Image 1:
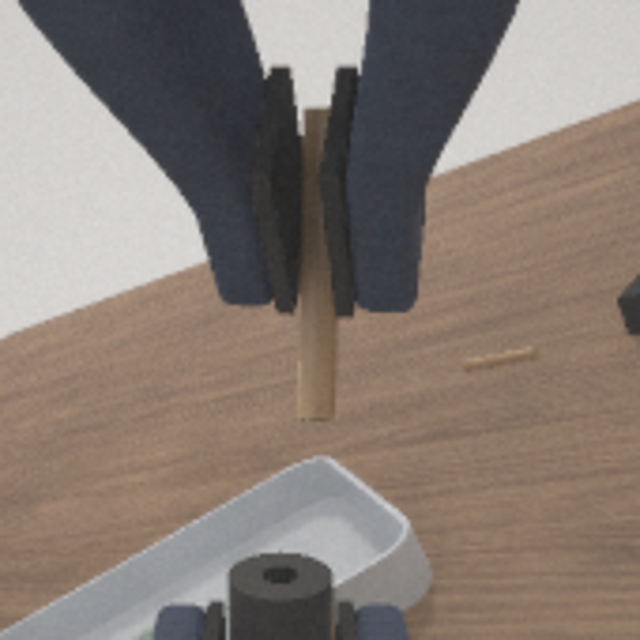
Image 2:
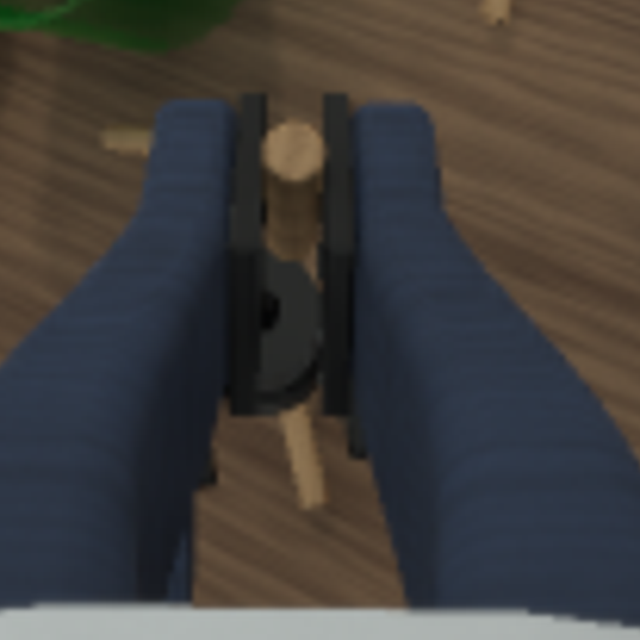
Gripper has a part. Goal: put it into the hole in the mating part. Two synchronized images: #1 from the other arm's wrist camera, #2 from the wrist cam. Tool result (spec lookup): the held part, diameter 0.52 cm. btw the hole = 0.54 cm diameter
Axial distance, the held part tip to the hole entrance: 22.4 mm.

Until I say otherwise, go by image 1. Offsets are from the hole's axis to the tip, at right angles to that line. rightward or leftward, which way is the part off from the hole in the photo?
rightward
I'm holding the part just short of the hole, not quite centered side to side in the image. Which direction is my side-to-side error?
Rightward.
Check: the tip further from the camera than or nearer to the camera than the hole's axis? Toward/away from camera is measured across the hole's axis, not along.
further
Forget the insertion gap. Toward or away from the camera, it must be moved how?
Toward the camera
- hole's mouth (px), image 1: x=280, y=575
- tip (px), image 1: x=316, y=416
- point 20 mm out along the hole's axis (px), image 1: x=280, y=441
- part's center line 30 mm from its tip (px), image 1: x=321, y=187
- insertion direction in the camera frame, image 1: [0.00, 0.93, 0.37]
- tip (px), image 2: x=292, y=237
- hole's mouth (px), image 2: x=257, y=310
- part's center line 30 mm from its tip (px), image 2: x=293, y=176
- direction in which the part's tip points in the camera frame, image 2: [-0.02, 0.37, 0.93]
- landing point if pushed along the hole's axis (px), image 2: x=293, y=272
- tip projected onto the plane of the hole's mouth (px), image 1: x=314, y=563
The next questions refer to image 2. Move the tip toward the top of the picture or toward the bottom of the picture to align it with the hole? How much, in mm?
down, 4.4 mm
